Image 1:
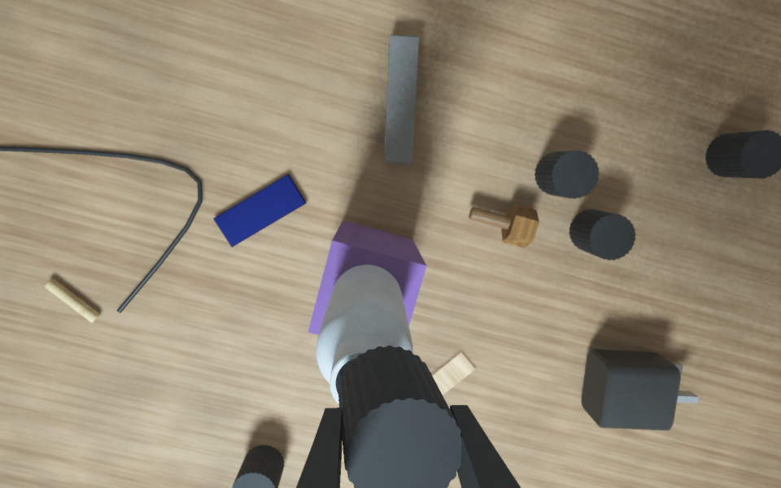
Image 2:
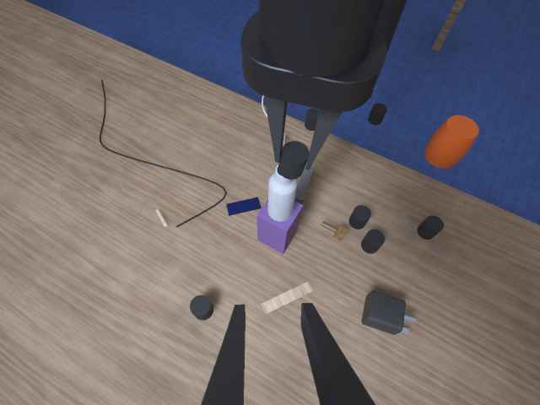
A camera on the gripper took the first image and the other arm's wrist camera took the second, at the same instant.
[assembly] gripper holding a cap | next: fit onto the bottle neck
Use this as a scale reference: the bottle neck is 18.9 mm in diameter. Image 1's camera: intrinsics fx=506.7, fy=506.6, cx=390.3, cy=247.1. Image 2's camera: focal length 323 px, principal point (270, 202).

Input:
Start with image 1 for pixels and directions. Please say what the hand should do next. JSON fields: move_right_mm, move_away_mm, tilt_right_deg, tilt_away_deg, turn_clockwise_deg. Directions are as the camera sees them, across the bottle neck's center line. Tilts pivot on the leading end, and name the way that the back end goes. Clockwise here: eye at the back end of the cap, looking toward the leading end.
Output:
{"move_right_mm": -6.3, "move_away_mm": -0.2, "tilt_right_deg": -6, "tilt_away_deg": -1, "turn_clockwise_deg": 0}
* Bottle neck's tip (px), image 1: (363, 383)
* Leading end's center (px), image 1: (386, 390)
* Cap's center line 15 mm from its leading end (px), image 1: (394, 419)
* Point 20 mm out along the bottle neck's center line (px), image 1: (361, 418)
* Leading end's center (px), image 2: (290, 168)
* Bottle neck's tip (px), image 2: (284, 170)
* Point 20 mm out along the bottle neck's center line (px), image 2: (285, 158)
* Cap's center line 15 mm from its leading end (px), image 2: (293, 160)
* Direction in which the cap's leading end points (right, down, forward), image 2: [-0.12, 0.45, 0.89]
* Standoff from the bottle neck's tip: 0.0047 m
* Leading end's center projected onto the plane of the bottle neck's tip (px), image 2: (290, 171)
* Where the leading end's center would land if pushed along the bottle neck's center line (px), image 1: (385, 383)
